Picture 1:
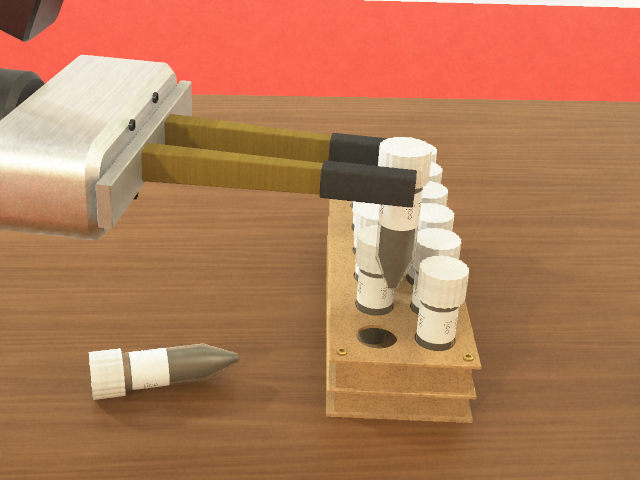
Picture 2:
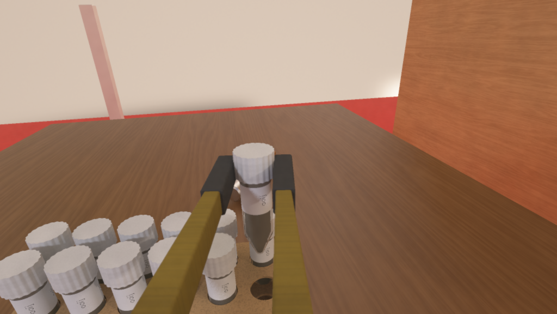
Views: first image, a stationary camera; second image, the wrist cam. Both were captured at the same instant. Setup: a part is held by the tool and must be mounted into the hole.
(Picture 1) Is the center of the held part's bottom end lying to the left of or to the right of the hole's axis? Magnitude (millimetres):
4.7 mm right
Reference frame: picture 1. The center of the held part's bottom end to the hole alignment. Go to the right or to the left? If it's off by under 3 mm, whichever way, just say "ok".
Left
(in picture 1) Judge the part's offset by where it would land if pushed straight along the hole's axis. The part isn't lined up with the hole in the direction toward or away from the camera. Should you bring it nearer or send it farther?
Nearer
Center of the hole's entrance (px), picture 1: (376, 336)
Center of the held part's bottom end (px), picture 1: (391, 287)
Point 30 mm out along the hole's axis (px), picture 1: (382, 281)
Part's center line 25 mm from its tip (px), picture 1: (396, 240)
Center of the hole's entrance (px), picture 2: (264, 287)
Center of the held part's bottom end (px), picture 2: (260, 251)
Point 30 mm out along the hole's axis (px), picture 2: (262, 252)
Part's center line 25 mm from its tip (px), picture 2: (257, 219)
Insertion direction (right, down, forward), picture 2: [0.02, 0.91, 0.41]
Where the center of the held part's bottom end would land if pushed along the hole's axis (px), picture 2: (261, 281)
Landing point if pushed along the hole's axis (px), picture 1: (387, 334)
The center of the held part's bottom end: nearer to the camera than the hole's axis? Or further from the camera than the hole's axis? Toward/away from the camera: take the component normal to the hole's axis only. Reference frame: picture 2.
Further
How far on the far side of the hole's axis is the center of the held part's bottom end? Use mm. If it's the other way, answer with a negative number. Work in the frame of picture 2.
4.9
